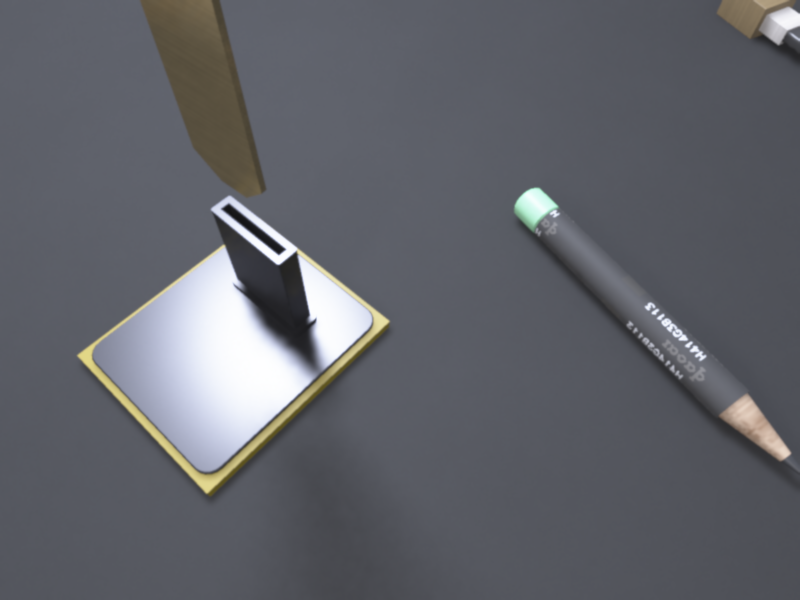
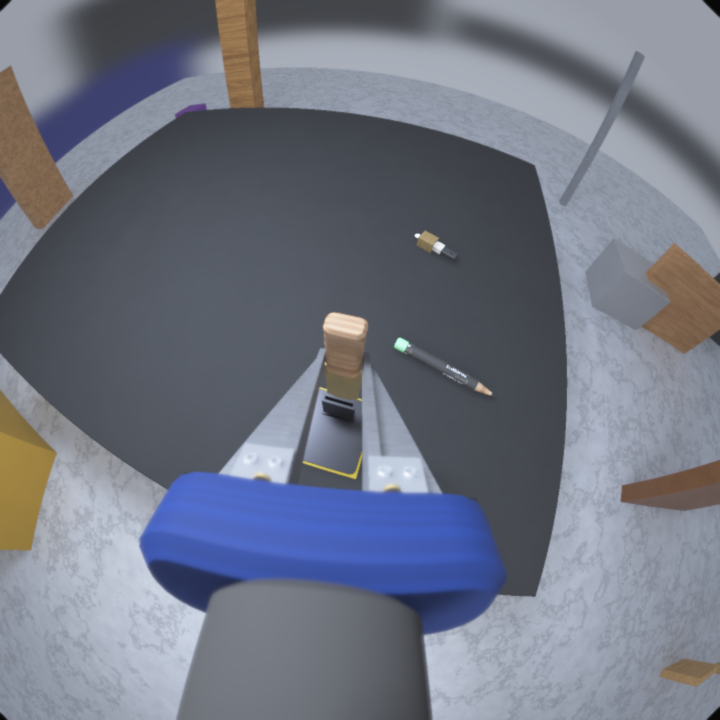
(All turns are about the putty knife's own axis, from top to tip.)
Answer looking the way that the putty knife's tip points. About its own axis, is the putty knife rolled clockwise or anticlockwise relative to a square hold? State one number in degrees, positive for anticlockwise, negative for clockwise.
-9
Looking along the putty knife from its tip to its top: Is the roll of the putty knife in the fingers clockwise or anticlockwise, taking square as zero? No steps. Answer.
anticlockwise
